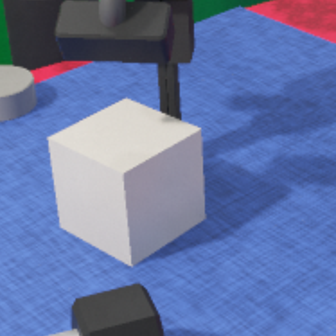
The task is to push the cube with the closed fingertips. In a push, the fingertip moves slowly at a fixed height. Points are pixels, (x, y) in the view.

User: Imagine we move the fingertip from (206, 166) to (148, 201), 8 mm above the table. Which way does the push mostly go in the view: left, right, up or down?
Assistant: left

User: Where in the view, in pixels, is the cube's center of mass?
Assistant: (128, 179)

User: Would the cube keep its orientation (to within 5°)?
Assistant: Yes
